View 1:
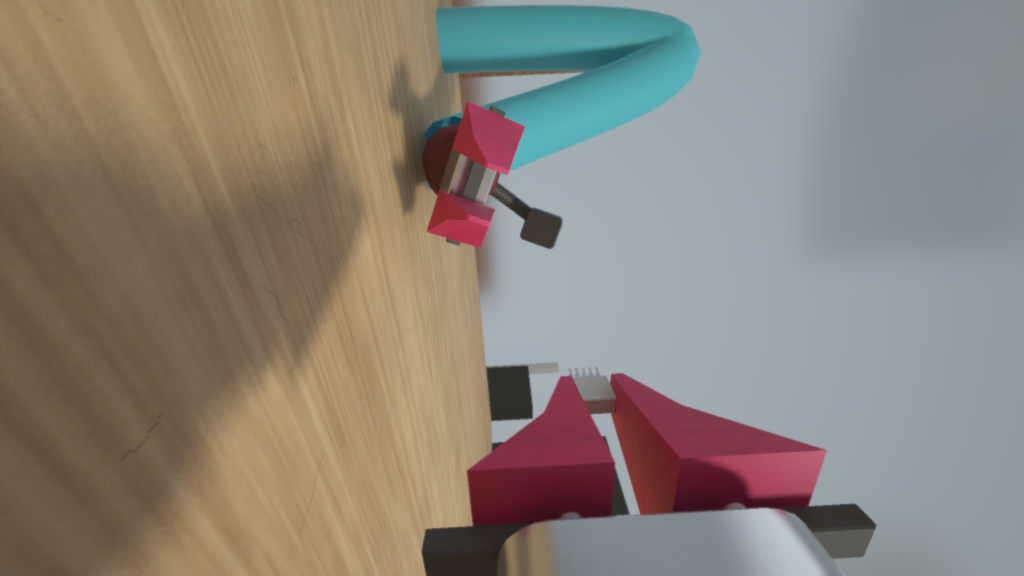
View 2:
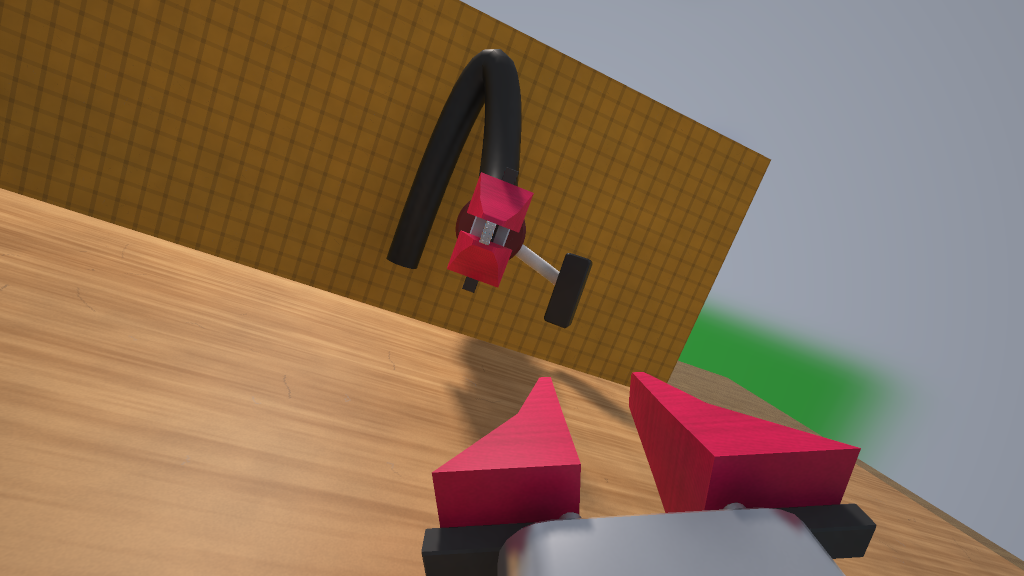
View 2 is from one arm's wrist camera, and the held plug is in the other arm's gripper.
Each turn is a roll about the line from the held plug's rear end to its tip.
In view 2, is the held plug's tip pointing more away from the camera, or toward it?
Toward
